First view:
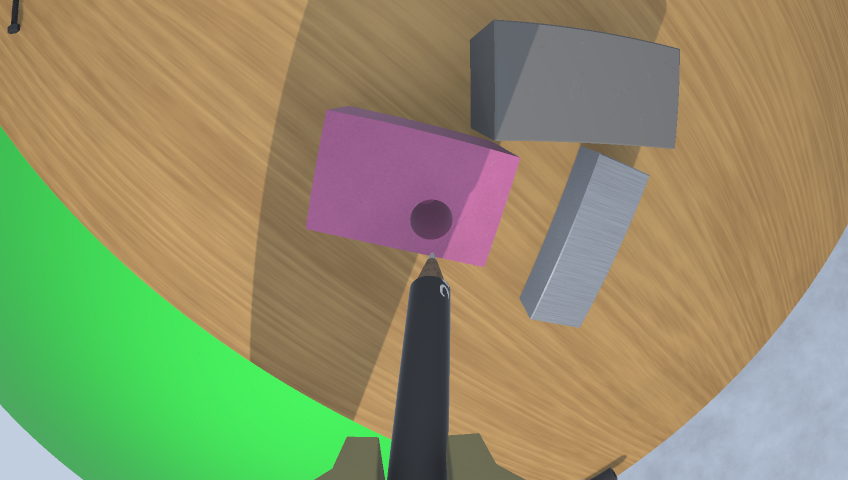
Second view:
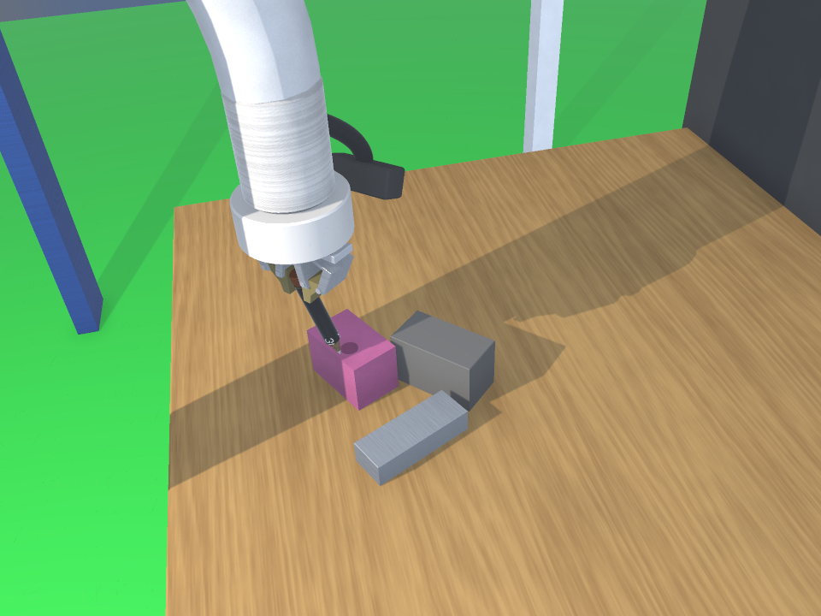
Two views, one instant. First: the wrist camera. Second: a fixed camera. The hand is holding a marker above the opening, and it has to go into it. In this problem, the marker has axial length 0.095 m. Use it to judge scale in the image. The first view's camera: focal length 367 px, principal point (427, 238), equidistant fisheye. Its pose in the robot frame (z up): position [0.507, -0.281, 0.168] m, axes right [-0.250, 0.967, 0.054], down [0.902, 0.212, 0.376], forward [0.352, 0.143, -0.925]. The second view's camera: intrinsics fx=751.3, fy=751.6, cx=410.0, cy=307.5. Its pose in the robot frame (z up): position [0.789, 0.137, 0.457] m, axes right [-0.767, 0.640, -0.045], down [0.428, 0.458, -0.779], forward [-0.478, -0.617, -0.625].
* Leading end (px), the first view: (432, 253)
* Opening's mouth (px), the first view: (431, 219)
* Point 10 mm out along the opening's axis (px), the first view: (433, 230)
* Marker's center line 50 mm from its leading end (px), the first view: (424, 374)
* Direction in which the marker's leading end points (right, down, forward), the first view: [0.05, -0.59, 0.81]
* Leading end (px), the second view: (340, 353)
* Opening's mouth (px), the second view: (349, 348)
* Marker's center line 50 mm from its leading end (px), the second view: (318, 312)
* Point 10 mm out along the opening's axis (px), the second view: (348, 338)
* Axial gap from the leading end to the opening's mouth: 3.2 mm
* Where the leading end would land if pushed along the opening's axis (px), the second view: (340, 356)
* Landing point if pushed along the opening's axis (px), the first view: (431, 250)
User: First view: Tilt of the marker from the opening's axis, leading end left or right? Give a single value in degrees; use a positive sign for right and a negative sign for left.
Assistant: 8
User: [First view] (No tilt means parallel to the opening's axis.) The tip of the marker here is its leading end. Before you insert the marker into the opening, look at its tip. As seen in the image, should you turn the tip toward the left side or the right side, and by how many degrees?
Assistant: The left side, 8 degrees
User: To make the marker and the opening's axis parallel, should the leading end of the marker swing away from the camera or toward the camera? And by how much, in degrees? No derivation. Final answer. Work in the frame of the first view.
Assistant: Away, 13°
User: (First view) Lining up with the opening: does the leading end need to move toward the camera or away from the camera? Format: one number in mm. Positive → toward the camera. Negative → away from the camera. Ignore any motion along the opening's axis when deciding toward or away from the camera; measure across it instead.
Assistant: 11.5
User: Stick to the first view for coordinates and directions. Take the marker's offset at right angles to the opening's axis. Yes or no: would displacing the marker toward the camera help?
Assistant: Yes
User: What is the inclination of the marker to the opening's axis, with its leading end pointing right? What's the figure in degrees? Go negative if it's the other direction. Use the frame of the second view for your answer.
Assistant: 14
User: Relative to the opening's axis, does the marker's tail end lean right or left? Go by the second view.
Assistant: Left
